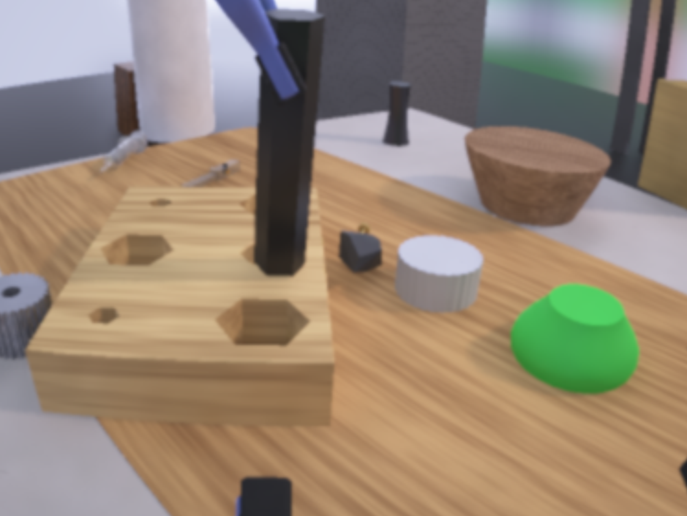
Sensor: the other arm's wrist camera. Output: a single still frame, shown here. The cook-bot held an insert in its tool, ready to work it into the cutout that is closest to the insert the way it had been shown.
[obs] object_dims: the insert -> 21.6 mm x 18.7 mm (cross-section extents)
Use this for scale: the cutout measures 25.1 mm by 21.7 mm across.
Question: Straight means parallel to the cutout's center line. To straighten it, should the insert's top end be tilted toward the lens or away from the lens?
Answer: Away from the lens, 7.0 degrees.

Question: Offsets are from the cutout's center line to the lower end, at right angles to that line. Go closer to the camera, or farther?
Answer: Farther.

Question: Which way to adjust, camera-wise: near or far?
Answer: Far.

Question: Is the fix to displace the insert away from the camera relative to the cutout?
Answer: Yes

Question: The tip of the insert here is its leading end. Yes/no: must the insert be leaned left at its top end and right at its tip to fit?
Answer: yes

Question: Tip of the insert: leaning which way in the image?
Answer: Left

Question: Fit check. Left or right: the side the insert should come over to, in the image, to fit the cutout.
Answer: Left
